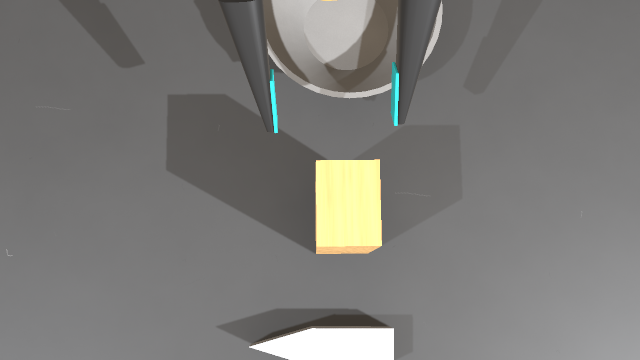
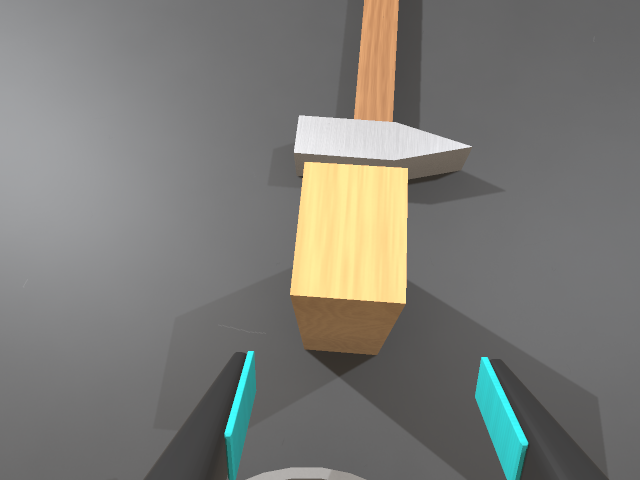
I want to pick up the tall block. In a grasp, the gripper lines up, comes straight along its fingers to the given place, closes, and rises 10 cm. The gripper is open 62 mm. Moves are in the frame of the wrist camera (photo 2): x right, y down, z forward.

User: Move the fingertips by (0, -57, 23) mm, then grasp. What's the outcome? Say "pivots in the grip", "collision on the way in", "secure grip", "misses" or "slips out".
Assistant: secure grip
